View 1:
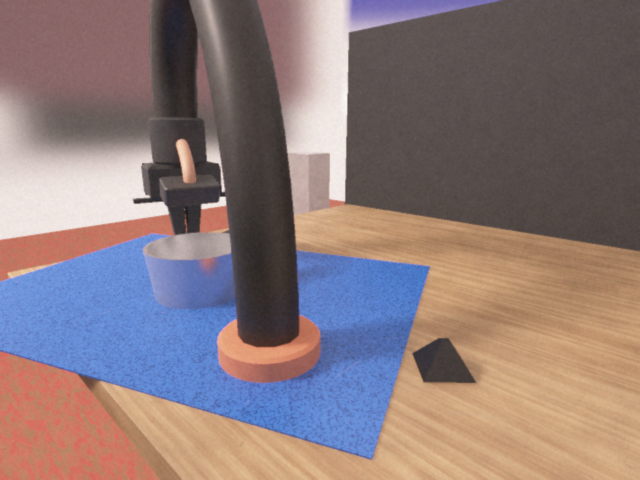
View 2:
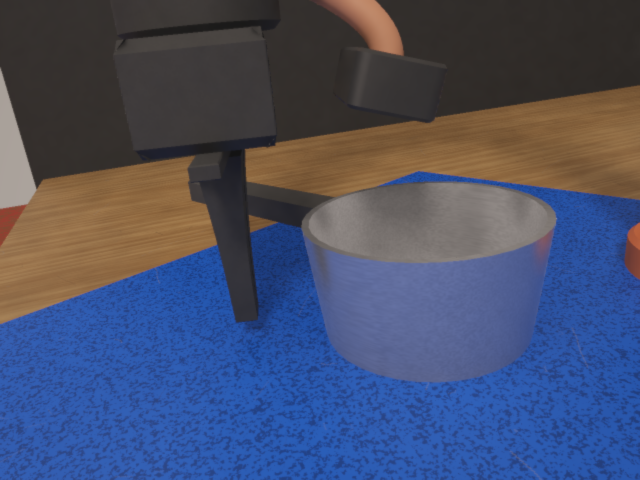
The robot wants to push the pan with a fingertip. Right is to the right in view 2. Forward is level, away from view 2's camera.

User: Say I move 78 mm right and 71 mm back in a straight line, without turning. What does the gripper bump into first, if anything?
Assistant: The pan
